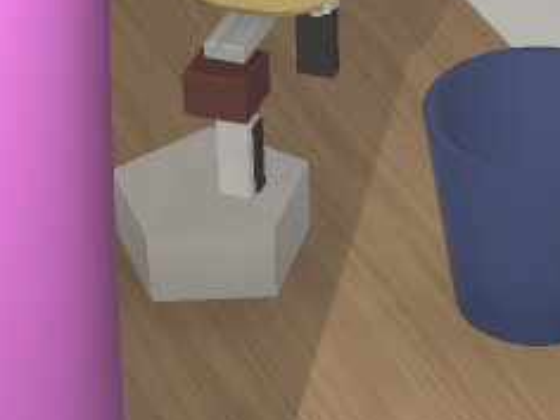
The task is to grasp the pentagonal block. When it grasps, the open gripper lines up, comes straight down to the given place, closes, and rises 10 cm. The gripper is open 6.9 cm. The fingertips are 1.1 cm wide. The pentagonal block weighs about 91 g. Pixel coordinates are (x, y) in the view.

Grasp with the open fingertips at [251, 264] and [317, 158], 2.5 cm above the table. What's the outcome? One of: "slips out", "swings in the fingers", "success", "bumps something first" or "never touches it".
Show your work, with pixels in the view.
Way in: clear.
The fingers overlap it by 0.5 cm from their tips.
Width at the pads: 4.9 cm
Once gripped, the pads press on it about 20° from head-on.
Weight: about 91 g
Center of mass: [211, 216], 2.9 cm horizontally from the middle of where it's gripped
The pads can hold that.
Answer: success
